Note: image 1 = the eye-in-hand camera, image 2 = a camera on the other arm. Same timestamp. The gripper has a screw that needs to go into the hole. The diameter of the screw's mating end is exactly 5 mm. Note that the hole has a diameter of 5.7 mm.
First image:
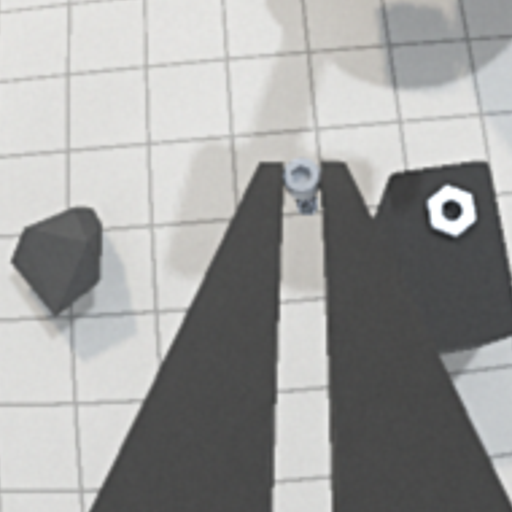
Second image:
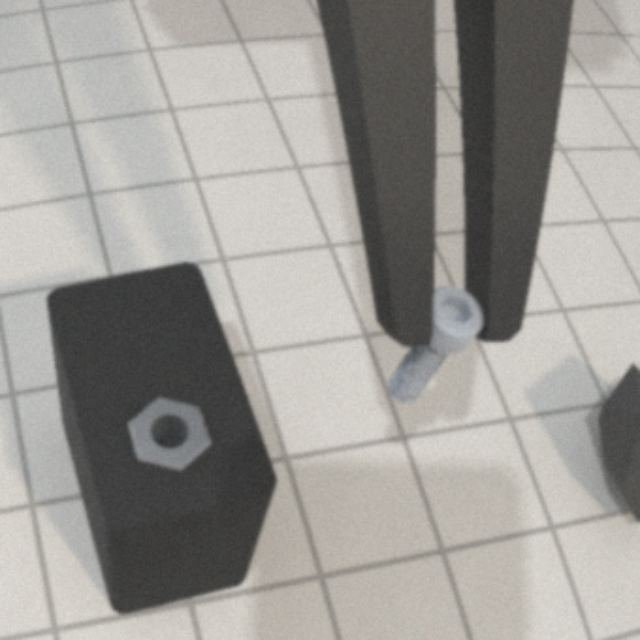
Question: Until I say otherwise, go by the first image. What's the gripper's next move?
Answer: Swing the screw's top 4° right and 3° down in the image, pivoting on its tip. Move the screw 0.0342 m right. Then slide it straight in.
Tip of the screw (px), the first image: (307, 206)
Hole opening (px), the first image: (451, 210)
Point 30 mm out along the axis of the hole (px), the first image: (477, 175)
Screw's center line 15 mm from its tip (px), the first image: (303, 185)
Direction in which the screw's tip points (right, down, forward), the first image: [0.08, 0.37, 0.93]
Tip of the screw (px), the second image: (402, 389)
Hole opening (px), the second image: (169, 431)
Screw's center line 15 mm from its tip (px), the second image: (438, 337)
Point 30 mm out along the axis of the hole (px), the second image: (178, 311)
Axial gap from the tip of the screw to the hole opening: 0.0062 m
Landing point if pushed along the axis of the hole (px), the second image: (392, 410)
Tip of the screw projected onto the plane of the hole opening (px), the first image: (307, 212)
